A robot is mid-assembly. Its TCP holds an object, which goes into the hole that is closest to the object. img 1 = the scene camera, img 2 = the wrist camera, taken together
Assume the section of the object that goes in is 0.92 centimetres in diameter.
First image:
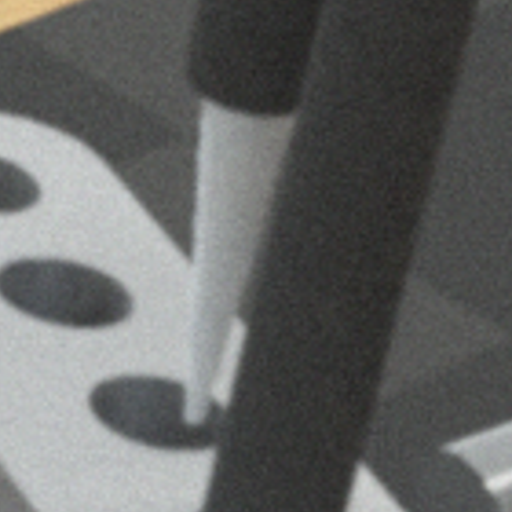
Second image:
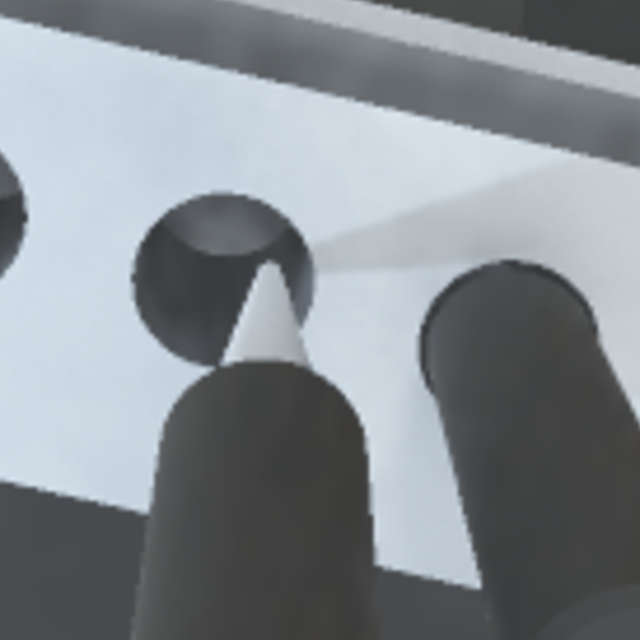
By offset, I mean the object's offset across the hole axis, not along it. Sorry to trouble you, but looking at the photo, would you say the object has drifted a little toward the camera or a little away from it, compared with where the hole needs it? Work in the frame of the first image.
toward

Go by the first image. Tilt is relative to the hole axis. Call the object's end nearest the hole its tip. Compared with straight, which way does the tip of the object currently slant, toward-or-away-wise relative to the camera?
Away from the camera

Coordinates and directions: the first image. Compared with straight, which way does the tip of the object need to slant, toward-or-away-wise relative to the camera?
Toward the camera

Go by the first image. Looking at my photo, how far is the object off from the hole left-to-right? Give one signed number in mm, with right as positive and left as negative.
+3 mm

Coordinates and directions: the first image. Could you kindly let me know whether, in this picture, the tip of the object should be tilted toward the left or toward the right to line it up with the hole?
The tip should be tilted toward the left.
